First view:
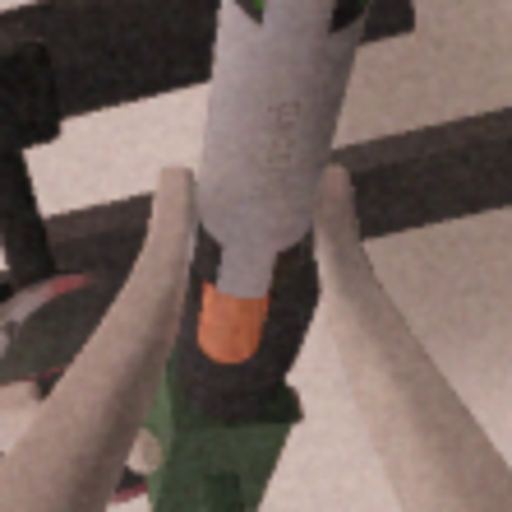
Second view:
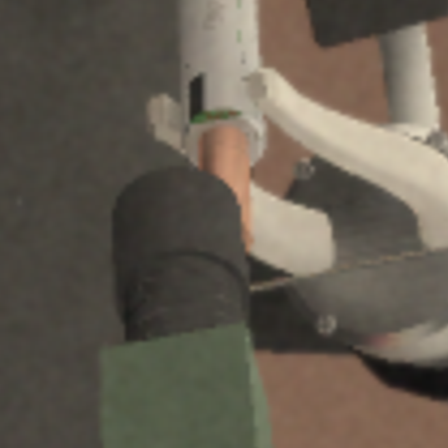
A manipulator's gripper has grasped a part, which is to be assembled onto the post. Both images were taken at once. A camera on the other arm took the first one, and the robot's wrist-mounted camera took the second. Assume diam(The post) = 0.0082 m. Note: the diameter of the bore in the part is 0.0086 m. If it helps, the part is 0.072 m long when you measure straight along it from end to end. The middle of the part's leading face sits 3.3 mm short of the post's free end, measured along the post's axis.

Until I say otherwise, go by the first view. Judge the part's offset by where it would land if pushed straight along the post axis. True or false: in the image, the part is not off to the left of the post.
True
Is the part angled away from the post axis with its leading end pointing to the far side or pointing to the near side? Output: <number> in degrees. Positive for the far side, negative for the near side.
1
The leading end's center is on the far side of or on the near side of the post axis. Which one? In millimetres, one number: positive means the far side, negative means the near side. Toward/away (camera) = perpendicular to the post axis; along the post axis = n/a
11.3
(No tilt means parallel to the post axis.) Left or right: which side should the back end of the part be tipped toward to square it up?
Right
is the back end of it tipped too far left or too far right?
left
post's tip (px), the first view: [229, 334]
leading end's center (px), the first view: [255, 276]
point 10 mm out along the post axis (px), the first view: [222, 367]
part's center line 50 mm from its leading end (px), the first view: [212, 422]
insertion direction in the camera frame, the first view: [0.10, -0.55, -0.83]
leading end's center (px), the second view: [176, 215]
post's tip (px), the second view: [226, 242]
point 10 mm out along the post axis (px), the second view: [228, 288]
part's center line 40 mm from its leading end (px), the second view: [189, 423]
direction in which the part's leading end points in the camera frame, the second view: [-0.05, -0.79, 0.61]
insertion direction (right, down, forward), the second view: [-0.01, -0.80, 0.60]
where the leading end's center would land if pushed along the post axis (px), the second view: [176, 200]
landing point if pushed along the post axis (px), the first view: [258, 264]
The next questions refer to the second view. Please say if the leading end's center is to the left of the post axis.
yes
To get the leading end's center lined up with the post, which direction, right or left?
right
